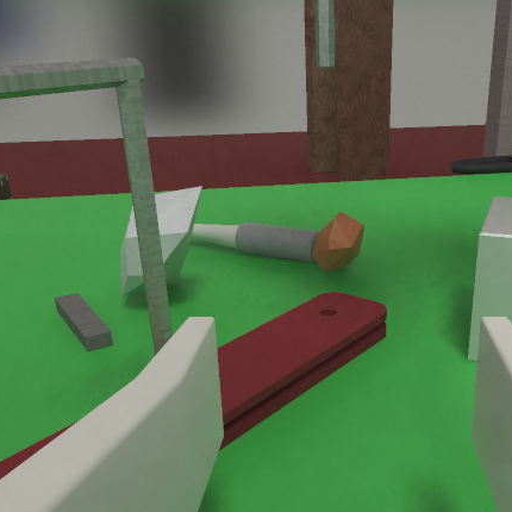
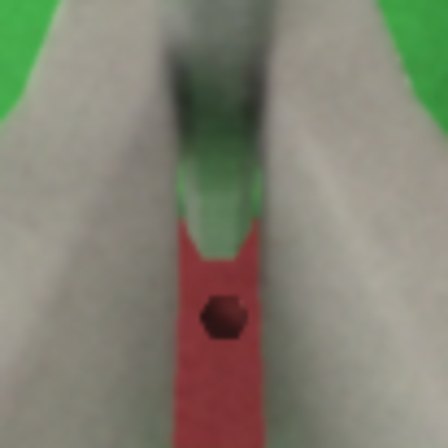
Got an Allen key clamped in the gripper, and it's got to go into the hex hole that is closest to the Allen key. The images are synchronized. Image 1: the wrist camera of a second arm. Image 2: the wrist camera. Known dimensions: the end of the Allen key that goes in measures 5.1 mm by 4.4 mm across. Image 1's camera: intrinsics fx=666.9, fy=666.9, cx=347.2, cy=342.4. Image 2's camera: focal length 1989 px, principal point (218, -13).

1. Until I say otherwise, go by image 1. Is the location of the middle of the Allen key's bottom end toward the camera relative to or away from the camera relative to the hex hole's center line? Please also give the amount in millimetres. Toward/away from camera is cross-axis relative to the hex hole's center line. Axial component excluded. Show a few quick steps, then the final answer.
Lower end at (325, 66), hex hole at (328, 312)
Gap along the axis ≈ 72.9 mm
Pushed straight in, it lands at (328, 313)
Its miss has a component of 1.1 px toward the camera
Scale that way ≈ 1.28 px/mm
Offset = 1.1 / 1.28 = 0.9 mm
Final answer: 0.9 mm toward
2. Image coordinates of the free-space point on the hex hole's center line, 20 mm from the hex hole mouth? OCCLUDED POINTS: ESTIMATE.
(327, 252)
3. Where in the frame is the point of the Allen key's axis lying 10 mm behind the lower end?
(324, 26)
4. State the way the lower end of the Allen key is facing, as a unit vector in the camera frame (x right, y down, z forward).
[0.00, 0.89, 0.45]
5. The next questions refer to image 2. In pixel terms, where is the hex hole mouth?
(224, 317)
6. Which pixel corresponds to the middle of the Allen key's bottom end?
(218, 230)
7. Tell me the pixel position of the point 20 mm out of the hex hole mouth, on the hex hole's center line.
(224, 297)
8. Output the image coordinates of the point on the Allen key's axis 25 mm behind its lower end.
(218, 176)
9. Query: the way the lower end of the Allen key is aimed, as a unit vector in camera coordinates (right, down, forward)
[0.00, 0.26, 0.96]
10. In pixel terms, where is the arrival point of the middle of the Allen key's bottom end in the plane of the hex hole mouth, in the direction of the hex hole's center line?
(218, 322)
